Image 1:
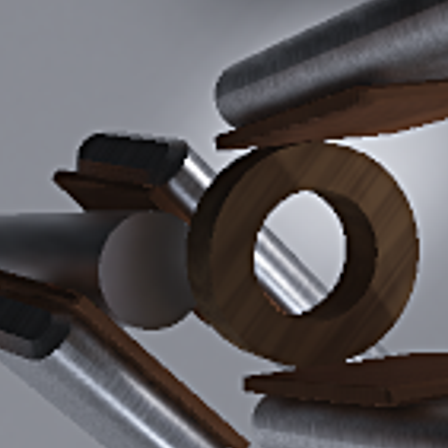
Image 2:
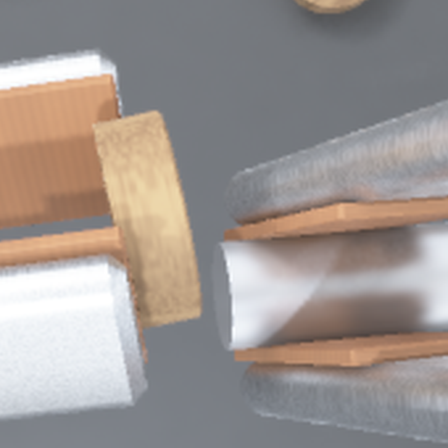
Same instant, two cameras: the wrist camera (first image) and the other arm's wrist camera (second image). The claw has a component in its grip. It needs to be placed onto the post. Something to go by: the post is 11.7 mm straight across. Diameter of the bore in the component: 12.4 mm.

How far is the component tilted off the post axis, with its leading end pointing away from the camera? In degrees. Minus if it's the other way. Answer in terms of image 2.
-4
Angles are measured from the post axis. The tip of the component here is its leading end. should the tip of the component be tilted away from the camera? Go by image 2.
yes
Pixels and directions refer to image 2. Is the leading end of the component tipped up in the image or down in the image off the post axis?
up
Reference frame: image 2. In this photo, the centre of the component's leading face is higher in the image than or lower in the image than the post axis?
higher
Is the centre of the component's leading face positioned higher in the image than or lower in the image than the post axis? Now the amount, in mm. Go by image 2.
higher, 8.9 mm
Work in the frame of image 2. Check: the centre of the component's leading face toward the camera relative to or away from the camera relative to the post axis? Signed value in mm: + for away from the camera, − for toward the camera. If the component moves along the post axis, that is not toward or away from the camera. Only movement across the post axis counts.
-8.1
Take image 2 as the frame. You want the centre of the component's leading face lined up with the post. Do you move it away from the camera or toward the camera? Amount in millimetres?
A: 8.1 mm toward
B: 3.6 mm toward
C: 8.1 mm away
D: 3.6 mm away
C
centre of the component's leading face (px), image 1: [286, 251]
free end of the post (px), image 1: [153, 270]
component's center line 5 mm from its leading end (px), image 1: [308, 255]
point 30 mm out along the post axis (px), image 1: [324, 280]
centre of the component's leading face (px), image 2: [179, 213]
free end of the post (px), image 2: [222, 296]
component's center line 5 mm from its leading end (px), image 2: [131, 224]
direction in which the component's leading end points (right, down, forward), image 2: [0.98, -0.21, -0.03]
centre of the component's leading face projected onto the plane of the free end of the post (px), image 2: [228, 209]
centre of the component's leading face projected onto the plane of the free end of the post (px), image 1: [260, 250]
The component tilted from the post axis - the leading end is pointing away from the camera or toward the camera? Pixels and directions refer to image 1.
away
